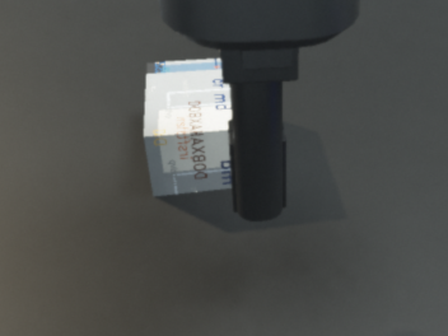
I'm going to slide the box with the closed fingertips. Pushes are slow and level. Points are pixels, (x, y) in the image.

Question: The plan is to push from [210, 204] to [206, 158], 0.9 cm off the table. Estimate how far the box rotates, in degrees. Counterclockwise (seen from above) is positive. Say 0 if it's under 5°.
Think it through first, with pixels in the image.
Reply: In the image, it goes mostly up.
The center of mass is at [203, 121]. Projected to the push's height, it's at [204, 136].
The push's line passes through the center of mass.
Pushing up, through the center of mass, slides it with almost no turn.
Answer: 0
